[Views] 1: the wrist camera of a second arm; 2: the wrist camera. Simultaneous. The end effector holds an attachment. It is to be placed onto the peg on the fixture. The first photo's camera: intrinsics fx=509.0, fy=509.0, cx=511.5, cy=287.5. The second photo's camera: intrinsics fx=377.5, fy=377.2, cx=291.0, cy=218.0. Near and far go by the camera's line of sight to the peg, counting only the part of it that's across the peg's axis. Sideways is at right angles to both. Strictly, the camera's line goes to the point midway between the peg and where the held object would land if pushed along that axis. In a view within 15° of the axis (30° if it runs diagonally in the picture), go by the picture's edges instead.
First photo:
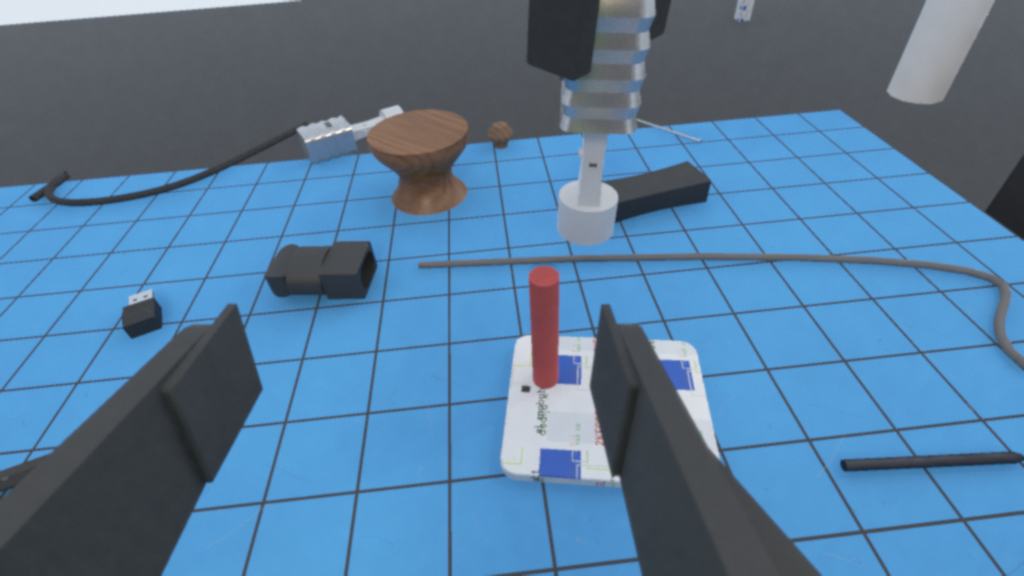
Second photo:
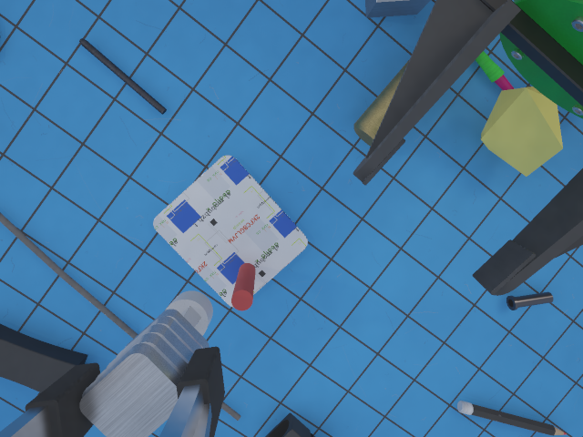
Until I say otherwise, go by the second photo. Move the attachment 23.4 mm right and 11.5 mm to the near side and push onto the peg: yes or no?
Yes. It's already straight, so go ahead.

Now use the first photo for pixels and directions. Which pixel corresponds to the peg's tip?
(544, 276)

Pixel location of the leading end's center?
(584, 228)

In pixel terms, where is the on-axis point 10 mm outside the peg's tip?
(543, 255)

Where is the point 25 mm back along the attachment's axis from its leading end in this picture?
(590, 173)

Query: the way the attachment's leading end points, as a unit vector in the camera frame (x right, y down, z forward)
[0.01, 0.73, 0.68]

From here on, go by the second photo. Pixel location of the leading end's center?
(191, 311)

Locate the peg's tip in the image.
(242, 300)

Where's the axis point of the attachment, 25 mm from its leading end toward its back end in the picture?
(180, 328)

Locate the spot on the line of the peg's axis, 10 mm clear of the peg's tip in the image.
(240, 306)

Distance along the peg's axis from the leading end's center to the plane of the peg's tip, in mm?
7.1 mm

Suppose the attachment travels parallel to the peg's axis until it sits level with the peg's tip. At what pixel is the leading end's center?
(194, 306)

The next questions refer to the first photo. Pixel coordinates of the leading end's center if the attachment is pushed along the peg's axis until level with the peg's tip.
(584, 242)
